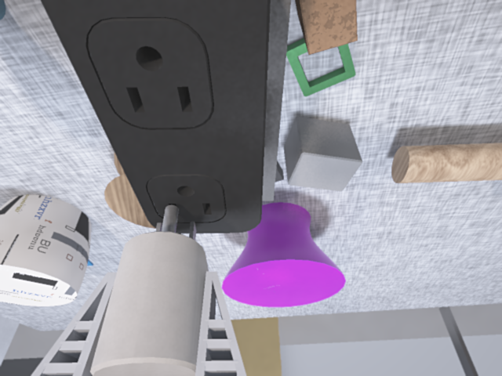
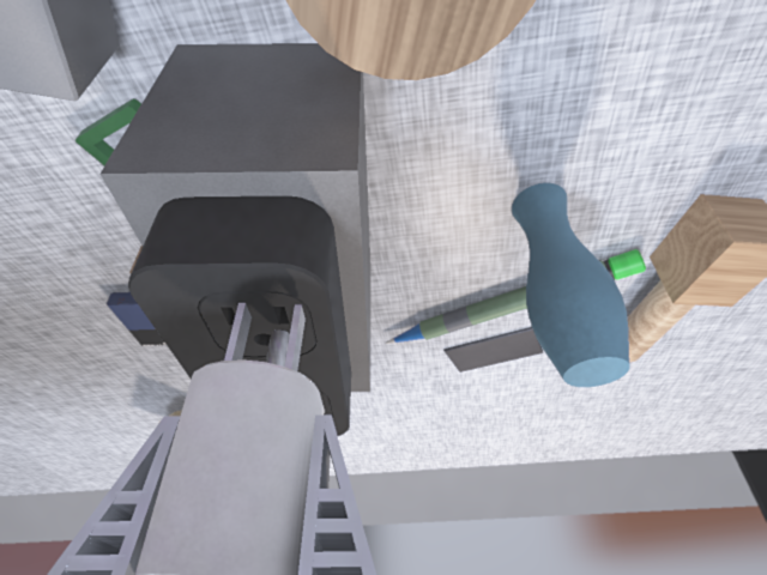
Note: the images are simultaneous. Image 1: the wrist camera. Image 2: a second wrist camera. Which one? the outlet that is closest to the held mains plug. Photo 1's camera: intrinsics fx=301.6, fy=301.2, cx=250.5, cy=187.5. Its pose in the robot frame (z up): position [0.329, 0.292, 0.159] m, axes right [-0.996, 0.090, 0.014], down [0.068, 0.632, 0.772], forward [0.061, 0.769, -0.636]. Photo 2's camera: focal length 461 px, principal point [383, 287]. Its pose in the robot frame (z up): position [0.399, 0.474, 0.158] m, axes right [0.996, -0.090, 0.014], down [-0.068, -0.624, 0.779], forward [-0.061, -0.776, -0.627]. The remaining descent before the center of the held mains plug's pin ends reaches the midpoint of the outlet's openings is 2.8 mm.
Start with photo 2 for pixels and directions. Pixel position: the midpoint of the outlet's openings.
[260, 327]

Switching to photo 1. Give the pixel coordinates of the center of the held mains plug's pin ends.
[175, 218]

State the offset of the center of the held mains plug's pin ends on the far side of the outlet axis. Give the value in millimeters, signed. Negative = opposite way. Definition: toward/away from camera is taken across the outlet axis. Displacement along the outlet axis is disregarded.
8.1

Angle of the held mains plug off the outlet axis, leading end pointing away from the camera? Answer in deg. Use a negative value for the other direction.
4.9

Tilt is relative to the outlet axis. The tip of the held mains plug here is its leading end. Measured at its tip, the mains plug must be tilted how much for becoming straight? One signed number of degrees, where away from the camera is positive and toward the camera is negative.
-4.9°

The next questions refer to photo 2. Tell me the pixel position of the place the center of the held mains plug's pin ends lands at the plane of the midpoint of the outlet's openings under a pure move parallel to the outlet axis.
[278, 311]

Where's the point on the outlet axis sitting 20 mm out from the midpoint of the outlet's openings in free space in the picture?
[247, 400]

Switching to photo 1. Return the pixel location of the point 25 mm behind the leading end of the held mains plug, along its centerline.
[166, 278]

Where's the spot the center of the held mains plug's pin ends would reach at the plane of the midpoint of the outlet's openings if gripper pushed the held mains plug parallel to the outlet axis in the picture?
[176, 212]

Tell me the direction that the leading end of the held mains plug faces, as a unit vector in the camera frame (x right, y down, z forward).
[-0.06, -0.72, 0.69]

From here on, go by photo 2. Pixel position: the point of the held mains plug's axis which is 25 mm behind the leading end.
[257, 423]

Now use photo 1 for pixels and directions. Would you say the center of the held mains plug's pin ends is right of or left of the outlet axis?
left

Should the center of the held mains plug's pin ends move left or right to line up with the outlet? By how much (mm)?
3.8 mm right

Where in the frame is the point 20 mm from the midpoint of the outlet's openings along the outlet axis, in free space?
[181, 249]

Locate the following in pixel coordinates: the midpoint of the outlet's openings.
[188, 201]

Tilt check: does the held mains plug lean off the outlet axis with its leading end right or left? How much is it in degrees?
1.5 degrees left

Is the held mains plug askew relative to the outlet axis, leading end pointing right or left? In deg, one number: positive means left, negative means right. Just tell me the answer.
1.5

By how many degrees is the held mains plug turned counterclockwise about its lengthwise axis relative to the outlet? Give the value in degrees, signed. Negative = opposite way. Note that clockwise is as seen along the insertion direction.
-1.0

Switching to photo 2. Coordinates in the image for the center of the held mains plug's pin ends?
[276, 321]
